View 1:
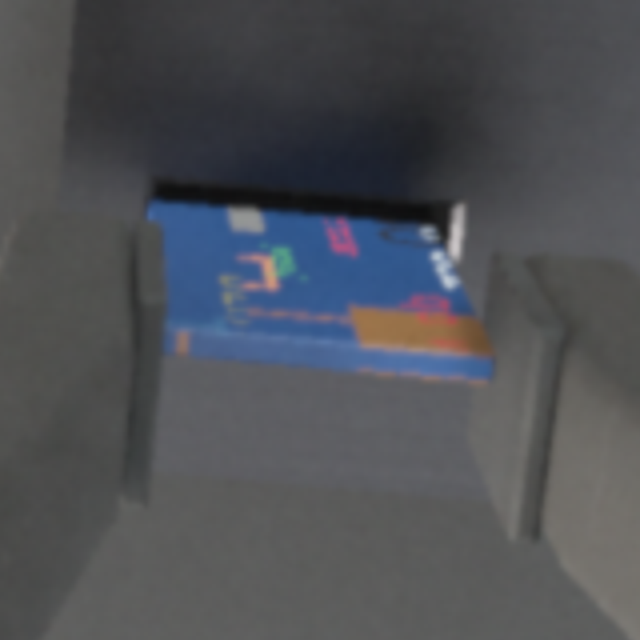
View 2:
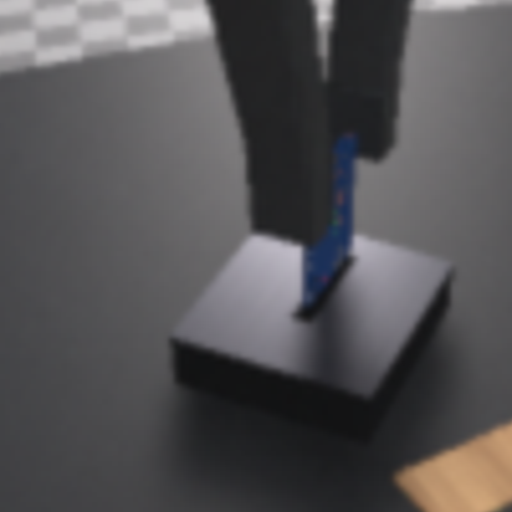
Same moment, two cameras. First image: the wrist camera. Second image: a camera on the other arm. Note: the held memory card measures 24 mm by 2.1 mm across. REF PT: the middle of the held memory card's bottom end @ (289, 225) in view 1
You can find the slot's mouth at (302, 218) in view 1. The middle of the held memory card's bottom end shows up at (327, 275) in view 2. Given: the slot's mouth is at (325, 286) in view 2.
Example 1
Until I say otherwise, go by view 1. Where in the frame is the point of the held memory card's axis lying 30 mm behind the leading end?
(322, 345)
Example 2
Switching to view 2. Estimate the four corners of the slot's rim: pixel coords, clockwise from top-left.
(339, 253), (355, 257), (309, 321), (293, 316)
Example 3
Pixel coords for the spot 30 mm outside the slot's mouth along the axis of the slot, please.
(326, 179)
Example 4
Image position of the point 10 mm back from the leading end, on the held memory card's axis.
(328, 240)
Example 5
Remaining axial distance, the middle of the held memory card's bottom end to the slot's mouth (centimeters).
0.24 cm
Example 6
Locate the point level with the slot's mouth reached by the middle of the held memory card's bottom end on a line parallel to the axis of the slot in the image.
(327, 283)
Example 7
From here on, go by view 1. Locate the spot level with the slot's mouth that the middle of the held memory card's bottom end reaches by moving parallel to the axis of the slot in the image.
(287, 217)
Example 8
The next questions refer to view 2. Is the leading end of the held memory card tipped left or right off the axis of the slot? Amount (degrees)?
0°
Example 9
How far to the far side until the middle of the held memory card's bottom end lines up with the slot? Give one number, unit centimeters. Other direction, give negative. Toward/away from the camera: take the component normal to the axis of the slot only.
-0.12
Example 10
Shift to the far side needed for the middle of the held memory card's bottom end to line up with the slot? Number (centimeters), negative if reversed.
-0.12
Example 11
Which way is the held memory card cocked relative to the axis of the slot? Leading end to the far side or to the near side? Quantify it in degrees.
0°
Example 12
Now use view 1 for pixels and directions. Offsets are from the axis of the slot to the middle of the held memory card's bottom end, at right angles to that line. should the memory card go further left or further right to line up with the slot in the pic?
further right
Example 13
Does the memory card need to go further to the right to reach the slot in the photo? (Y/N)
Y
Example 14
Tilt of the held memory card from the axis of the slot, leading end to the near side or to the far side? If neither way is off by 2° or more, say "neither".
neither
